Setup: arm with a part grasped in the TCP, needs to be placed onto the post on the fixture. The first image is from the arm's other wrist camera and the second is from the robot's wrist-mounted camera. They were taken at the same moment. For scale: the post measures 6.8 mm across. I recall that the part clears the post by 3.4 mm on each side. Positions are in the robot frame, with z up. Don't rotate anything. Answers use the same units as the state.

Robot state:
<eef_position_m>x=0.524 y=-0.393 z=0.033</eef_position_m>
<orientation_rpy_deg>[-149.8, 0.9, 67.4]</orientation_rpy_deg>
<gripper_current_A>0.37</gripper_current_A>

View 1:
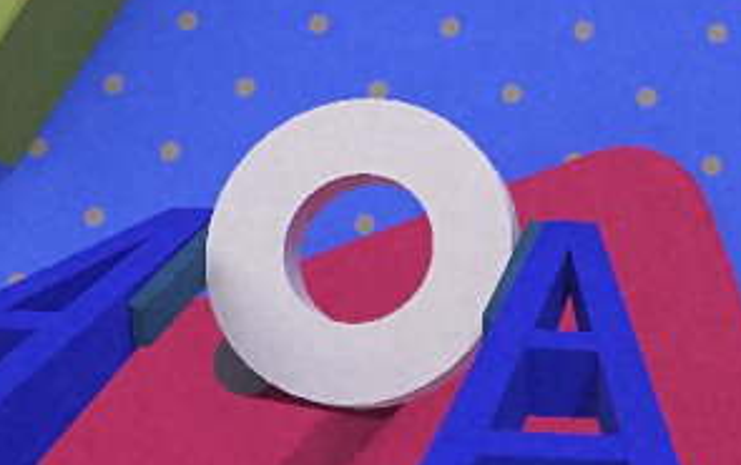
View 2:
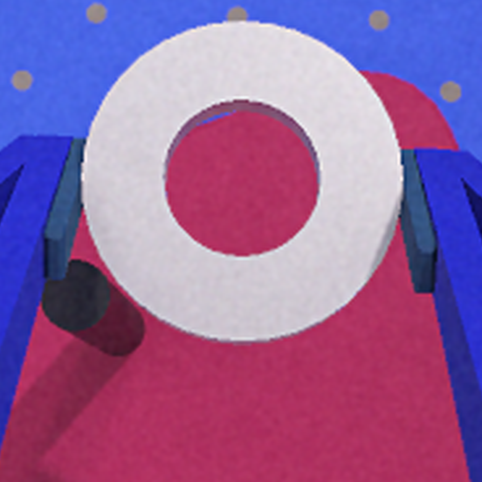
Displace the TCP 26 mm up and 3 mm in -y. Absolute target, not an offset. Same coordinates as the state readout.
x=0.524 y=-0.396 z=0.059
